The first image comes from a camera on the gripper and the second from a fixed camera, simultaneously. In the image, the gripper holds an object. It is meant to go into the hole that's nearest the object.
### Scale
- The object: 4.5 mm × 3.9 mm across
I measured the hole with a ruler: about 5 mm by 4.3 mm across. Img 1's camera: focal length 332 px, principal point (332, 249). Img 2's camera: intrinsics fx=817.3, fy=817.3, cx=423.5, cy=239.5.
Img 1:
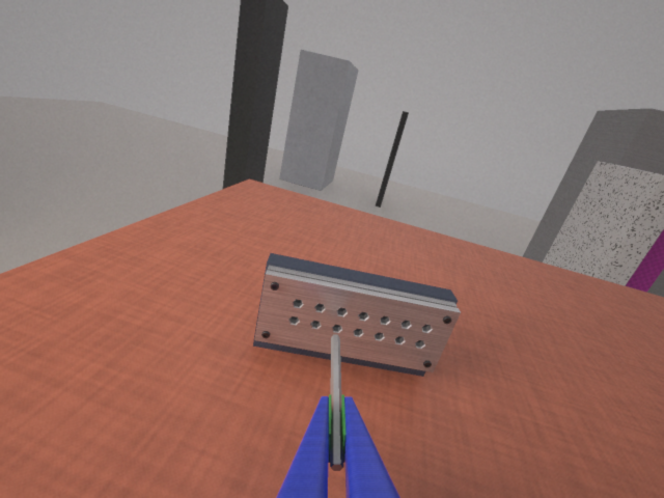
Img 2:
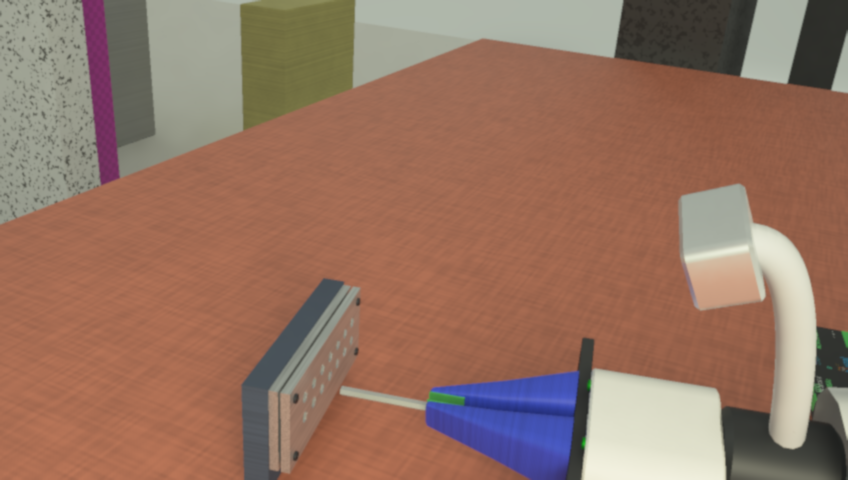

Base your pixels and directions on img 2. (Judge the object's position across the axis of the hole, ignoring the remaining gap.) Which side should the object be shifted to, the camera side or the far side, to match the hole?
The far side, 2 mm.
